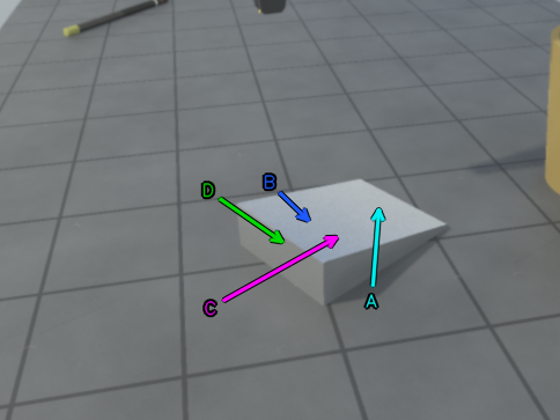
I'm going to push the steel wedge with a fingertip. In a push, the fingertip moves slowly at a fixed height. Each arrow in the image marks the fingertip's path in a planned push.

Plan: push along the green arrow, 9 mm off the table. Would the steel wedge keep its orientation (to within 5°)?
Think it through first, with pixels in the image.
The push goes from [220, 199] to [281, 241].
In the image, it goes mostly right.
The center of mass is at [328, 232].
The push's line passes below the center of mass.
Pushing right, below the center of mass, turns it counterclockwise.
Answer: No.
